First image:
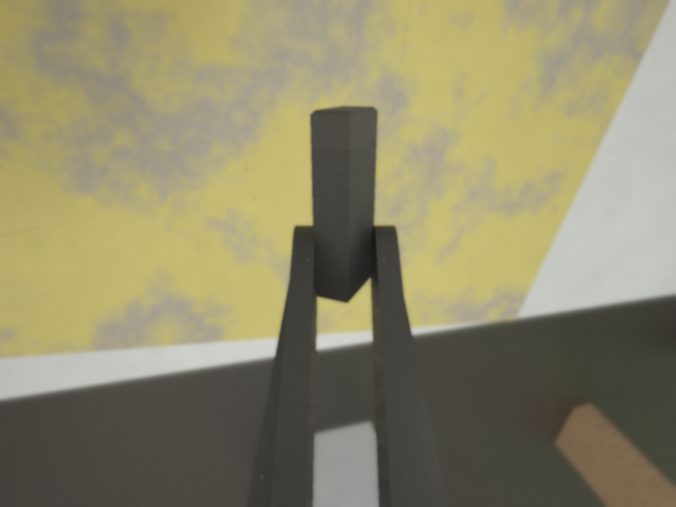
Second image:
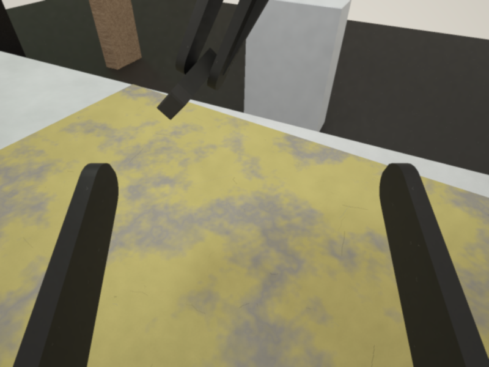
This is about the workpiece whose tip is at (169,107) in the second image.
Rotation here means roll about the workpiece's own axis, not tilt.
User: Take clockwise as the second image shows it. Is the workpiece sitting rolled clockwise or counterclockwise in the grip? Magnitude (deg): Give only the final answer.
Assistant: clockwise, 24°

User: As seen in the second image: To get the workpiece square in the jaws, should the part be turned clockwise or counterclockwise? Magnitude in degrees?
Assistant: counterclockwise, 24°

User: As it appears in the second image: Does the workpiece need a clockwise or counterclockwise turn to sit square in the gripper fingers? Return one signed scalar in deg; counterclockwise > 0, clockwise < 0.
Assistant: 24
